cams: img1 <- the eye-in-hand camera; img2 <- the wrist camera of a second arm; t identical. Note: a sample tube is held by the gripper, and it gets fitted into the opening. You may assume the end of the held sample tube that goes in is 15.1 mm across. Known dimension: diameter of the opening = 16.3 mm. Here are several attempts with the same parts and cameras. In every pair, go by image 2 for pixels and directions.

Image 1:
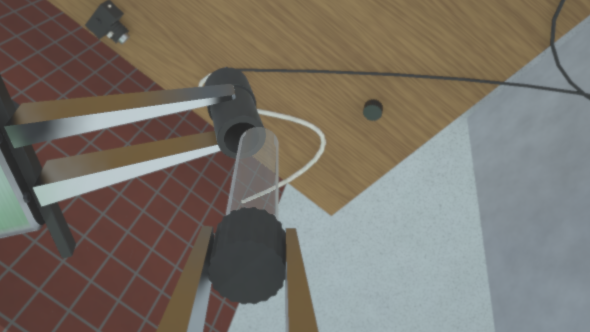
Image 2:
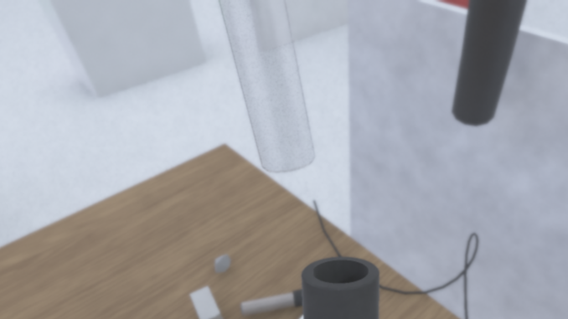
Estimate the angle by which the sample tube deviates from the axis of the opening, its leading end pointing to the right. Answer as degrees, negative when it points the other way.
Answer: 9
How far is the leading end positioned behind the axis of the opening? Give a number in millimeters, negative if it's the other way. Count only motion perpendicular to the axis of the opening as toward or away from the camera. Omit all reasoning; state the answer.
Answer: 6.3
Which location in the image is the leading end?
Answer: (289, 163)
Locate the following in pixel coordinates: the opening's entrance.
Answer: (340, 270)

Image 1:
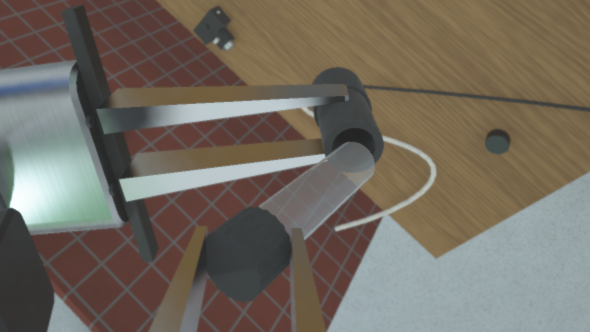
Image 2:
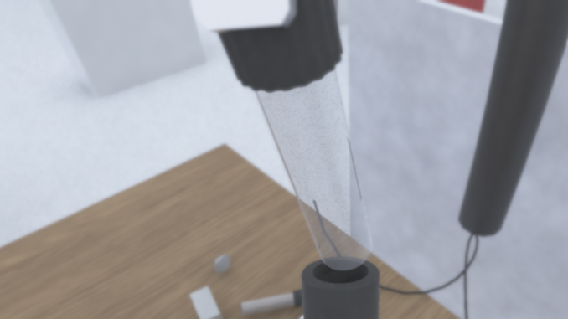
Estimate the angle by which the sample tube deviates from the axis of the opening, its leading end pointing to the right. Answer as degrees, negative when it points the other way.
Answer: 10
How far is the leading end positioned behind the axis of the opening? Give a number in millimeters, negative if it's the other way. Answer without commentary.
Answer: -0.3
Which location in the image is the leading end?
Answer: (346, 249)
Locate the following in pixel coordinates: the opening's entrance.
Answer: (340, 270)
